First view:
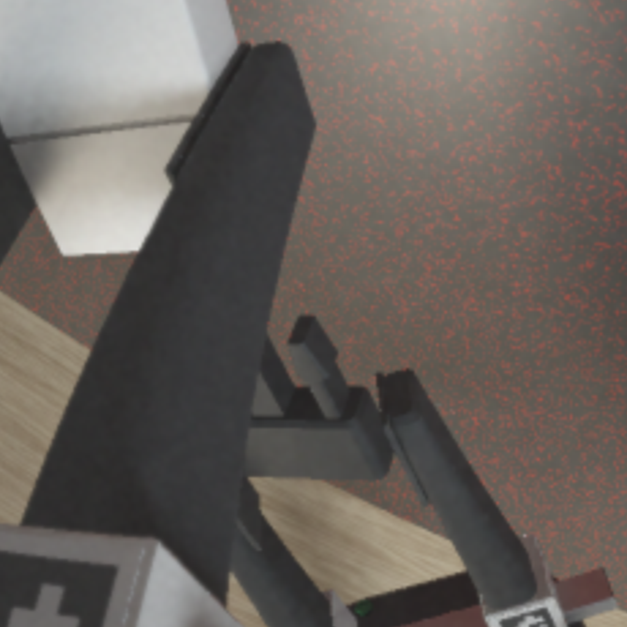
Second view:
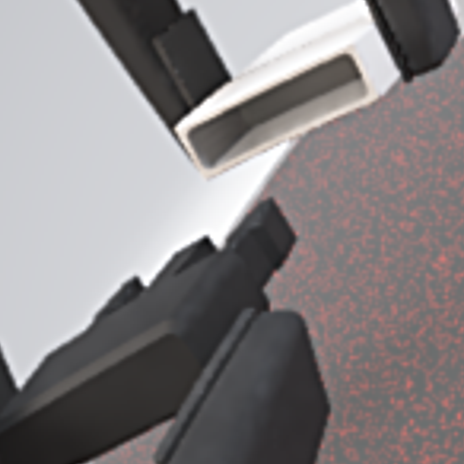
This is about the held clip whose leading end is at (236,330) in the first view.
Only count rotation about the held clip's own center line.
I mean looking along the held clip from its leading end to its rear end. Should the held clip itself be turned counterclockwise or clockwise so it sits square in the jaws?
Counterclockwise
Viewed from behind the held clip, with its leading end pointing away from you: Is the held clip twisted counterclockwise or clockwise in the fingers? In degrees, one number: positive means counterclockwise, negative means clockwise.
19
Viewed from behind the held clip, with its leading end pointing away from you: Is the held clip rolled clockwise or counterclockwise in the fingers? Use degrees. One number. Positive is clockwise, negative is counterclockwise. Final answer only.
-19
